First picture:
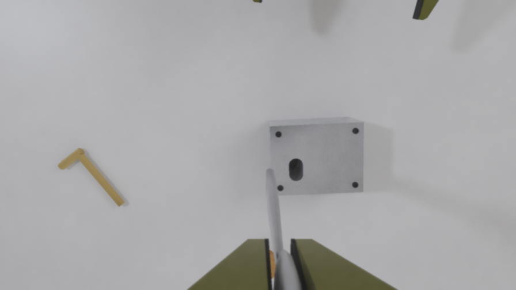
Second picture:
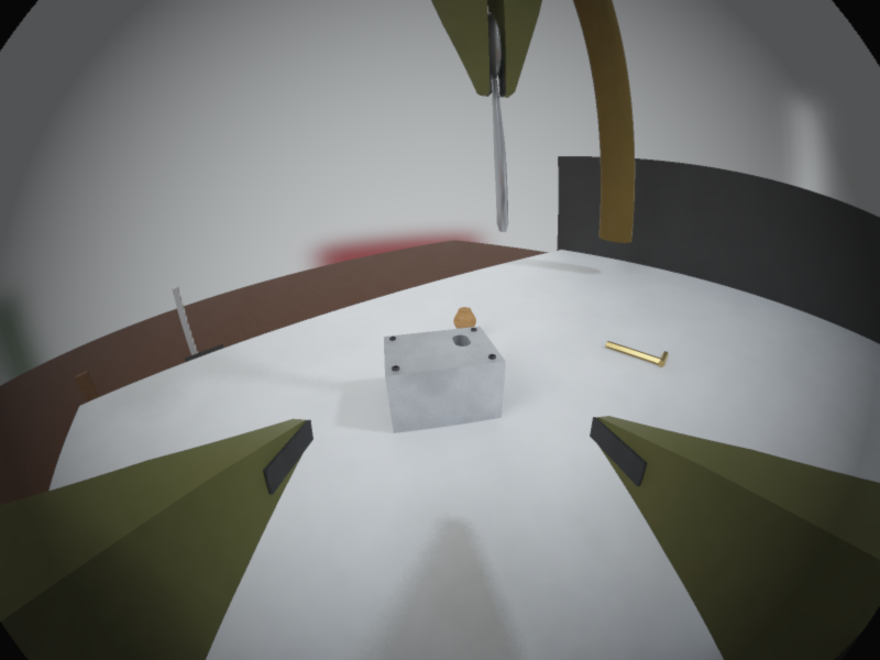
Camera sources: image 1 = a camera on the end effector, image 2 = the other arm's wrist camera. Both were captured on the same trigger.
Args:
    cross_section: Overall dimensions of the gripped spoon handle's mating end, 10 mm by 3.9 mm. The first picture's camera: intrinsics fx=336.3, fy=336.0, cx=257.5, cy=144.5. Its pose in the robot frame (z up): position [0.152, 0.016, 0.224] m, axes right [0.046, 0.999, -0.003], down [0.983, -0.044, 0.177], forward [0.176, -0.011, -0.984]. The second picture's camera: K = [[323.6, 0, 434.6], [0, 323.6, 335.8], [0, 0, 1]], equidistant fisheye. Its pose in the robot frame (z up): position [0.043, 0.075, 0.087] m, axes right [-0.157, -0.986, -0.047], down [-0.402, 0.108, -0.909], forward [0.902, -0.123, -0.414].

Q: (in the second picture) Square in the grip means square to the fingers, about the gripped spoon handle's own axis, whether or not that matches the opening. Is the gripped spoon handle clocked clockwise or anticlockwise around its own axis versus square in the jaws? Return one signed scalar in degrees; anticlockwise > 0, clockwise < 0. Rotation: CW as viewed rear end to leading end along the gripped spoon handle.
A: 0.0
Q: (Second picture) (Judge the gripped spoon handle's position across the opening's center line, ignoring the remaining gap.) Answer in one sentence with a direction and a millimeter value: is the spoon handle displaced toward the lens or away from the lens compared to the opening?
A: It is displaced 8 mm toward the lens.
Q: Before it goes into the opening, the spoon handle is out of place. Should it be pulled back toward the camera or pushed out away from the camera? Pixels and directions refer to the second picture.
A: Pushed out
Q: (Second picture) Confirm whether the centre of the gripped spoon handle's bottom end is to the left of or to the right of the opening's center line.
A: right
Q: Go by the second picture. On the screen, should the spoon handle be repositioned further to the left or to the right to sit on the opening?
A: It should be repositioned further to the left.
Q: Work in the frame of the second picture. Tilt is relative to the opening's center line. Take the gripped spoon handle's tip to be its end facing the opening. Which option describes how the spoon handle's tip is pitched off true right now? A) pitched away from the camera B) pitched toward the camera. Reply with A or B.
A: B
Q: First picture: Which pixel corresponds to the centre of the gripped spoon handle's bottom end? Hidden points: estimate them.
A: (269, 176)
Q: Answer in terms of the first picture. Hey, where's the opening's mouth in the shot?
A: (296, 169)
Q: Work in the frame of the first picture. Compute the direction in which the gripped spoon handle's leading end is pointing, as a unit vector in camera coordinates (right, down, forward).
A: [0.00, -0.21, 0.98]
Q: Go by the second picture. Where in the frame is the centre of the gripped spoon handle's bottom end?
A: (502, 231)
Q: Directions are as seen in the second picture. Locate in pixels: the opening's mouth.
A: (461, 340)
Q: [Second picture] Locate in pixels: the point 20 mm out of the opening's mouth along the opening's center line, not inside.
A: (460, 307)
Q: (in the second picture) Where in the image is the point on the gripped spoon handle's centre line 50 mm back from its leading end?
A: (498, 132)
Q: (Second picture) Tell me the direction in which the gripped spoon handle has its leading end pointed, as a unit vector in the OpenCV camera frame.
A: [0.06, 0.92, 0.38]
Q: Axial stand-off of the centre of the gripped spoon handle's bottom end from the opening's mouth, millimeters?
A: 63 mm
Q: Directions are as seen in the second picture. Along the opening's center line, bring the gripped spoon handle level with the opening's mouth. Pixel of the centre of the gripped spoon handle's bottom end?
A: (500, 347)
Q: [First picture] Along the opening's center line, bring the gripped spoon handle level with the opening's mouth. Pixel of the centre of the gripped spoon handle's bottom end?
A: (266, 150)
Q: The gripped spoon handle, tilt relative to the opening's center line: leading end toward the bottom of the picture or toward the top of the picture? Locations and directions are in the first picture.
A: up
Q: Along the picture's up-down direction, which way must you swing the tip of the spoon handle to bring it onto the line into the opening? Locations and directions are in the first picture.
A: Downward
